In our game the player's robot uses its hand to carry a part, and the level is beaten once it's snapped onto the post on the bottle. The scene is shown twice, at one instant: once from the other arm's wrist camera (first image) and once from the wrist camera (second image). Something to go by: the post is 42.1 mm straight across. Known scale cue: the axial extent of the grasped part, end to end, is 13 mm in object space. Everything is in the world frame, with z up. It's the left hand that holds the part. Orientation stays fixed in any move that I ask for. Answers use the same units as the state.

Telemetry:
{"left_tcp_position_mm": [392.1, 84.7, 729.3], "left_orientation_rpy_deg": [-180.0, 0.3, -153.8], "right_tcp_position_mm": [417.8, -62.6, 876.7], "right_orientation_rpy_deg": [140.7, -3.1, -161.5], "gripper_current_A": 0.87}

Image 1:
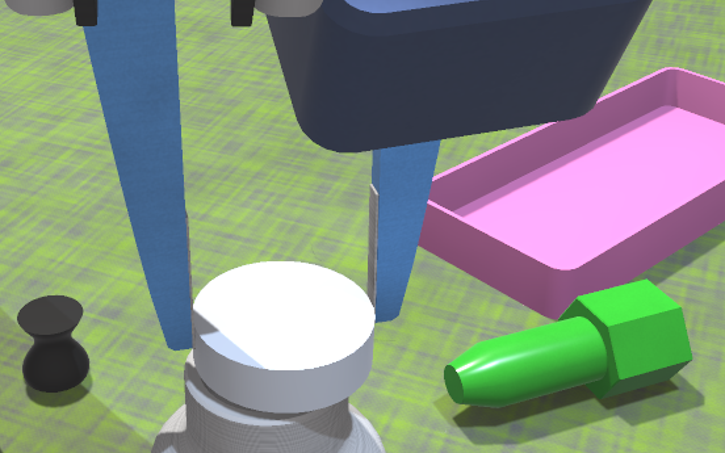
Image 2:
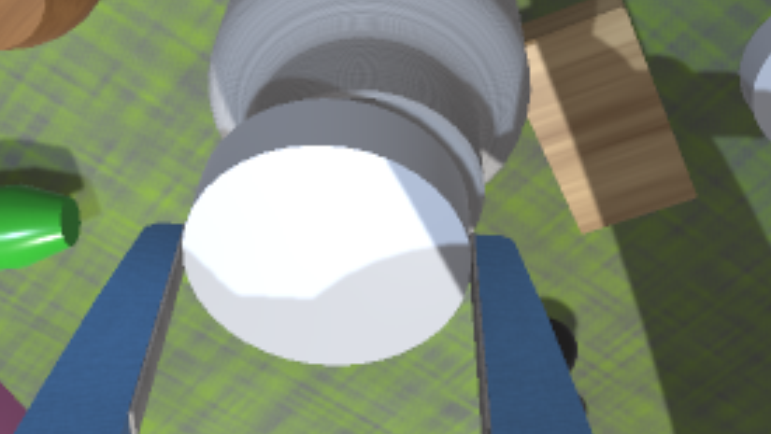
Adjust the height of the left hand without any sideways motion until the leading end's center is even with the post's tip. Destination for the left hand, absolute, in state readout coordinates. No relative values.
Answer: [392.1, 84.7, 727.1]
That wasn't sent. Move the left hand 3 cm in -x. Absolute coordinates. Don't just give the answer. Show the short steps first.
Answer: Now at [392.1, 84.7, 729.3]
Move by [-30.0, 0.0, 0.0]
x: 392.1 - 30.0 = 362.1
y: 84.7 + 0.0 = 84.7
z: 729.3 + 0.0 = 729.3
Answer: [362.1, 84.7, 729.3]
